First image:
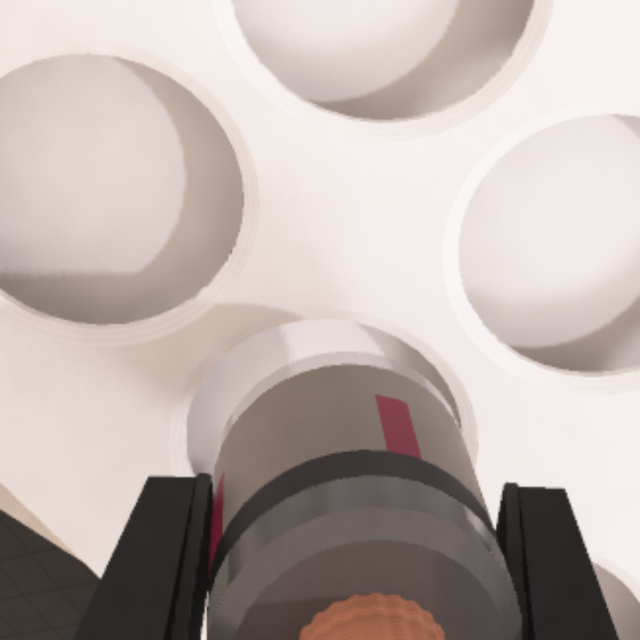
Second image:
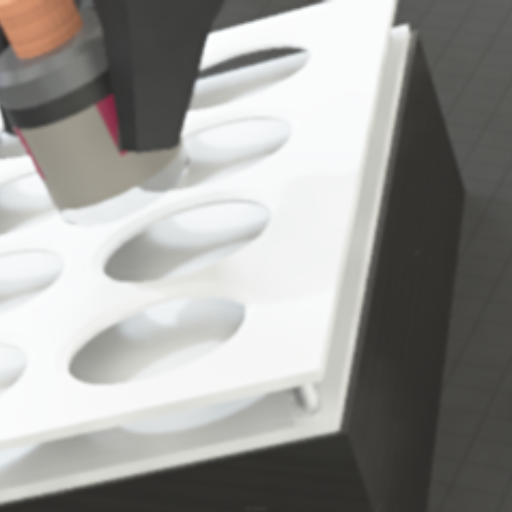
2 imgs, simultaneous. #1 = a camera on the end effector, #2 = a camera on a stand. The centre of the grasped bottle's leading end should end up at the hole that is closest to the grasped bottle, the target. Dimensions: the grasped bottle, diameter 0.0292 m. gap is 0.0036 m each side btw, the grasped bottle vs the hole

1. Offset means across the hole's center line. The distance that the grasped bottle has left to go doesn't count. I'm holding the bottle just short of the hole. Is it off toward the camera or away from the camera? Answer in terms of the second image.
It's off toward the camera.
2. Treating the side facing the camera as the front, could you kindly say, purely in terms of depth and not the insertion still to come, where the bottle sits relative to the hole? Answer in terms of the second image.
In front of it
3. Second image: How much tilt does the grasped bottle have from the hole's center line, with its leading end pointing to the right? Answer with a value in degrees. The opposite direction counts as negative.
7
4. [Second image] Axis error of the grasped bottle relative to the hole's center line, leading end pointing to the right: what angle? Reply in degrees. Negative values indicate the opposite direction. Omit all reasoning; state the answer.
7
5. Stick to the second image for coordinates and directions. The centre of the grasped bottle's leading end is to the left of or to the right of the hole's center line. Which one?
left
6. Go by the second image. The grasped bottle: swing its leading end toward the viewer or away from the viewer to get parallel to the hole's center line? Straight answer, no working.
away
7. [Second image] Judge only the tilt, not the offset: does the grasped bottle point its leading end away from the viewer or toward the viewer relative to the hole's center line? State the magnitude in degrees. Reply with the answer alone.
2 degrees toward
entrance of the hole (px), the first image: (323, 448)
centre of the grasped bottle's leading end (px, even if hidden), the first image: (339, 458)
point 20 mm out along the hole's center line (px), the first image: (317, 548)
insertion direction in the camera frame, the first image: [-0.05, -0.29, 0.95]
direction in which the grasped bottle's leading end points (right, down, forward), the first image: [-0.15, -0.21, 0.97]
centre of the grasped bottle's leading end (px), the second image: (129, 194)
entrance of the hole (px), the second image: (183, 235)
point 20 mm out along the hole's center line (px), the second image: (154, 149)
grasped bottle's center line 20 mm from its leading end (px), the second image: (86, 110)
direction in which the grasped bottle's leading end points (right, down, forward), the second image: [0.48, 0.81, 0.35]
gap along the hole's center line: 13.5 mm
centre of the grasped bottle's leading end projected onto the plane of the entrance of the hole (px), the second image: (149, 252)
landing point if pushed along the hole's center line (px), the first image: (342, 396)
